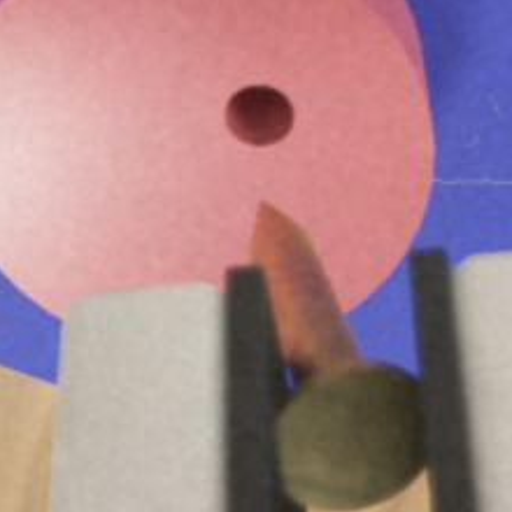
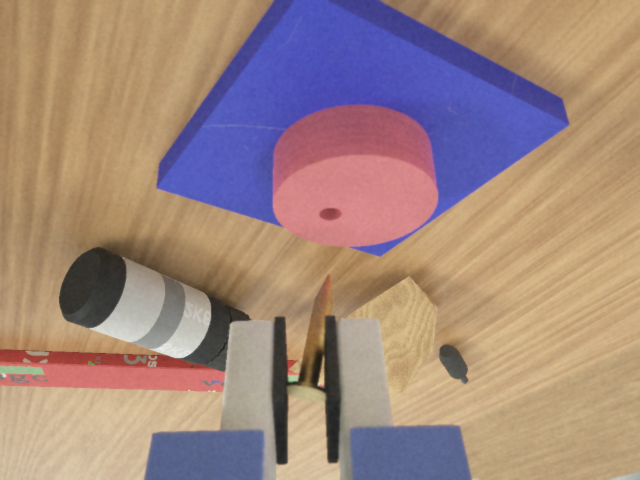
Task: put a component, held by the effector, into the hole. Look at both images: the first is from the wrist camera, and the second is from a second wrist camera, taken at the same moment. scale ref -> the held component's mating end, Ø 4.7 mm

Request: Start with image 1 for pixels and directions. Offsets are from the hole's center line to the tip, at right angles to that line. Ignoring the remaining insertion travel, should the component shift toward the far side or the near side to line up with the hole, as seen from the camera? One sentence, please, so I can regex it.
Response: It should shift toward the far side.
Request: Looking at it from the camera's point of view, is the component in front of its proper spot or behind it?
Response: front
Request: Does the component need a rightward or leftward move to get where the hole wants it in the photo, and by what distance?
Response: Leftward, 0.7 mm
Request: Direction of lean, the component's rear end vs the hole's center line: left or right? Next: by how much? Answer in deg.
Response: 12° right
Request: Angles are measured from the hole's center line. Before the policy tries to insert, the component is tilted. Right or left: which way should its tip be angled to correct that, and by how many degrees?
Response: Right, 12 degrees
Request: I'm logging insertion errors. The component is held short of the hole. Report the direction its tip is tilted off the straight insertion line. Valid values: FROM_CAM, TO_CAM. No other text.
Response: FROM_CAM
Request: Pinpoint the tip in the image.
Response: [263, 205]
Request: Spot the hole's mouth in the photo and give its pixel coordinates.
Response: [259, 115]
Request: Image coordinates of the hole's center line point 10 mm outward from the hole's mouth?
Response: [256, 174]
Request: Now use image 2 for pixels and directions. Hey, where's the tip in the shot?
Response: [329, 275]
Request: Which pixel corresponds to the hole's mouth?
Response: [330, 214]
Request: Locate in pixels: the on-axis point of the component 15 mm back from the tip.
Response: [317, 332]
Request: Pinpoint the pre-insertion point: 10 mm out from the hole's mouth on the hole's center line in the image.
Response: [331, 248]
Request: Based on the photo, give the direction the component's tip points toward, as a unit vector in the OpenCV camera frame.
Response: [0.18, -0.85, 0.49]
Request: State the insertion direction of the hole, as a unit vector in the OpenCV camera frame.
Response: [-0.03, -0.86, 0.51]
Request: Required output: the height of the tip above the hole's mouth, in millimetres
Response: 17.0
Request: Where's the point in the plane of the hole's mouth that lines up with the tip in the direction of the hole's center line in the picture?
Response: [326, 216]
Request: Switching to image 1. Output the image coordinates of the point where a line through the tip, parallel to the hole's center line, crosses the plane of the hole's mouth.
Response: [268, 102]
